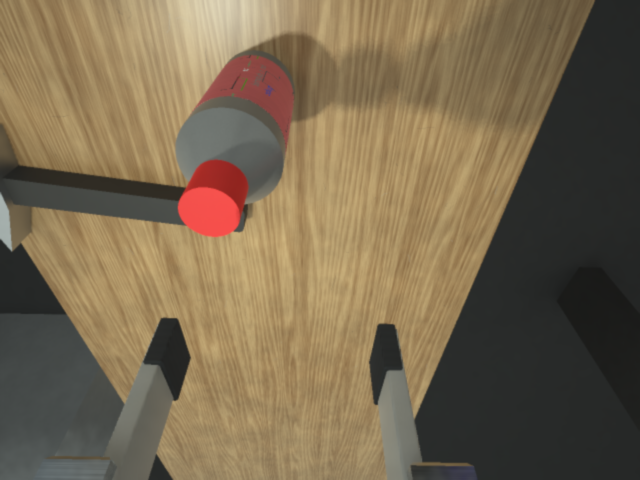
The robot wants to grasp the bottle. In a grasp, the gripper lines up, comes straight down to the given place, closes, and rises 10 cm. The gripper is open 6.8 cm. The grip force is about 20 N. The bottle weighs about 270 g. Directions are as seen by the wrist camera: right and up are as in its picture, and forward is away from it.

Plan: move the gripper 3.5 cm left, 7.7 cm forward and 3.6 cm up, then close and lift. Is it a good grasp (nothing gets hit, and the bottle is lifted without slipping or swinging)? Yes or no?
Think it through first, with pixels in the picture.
Open fingertips: (173, 239) and (292, 242)
Their height above the table: 14.6 cm
Way in: clear.
Between the pads: nothing. They close 1.2 cm to the side of it.
Answer: No

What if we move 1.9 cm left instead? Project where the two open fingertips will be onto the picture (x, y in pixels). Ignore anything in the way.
(133, 338) and (321, 343)

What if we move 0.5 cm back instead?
(180, 342) and (374, 347)
